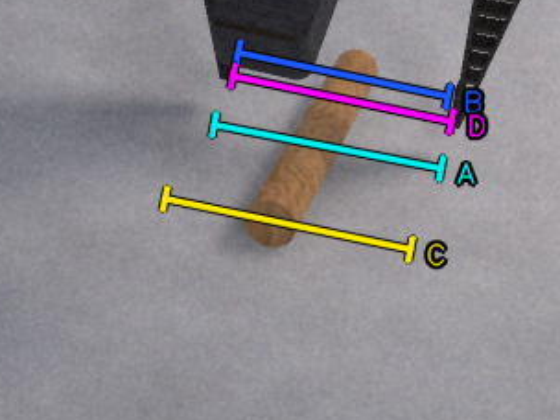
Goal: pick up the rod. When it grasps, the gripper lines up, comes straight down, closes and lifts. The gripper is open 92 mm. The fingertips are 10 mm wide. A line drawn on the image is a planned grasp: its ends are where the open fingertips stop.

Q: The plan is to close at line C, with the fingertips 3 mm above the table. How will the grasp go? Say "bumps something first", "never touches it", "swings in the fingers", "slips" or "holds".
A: holds
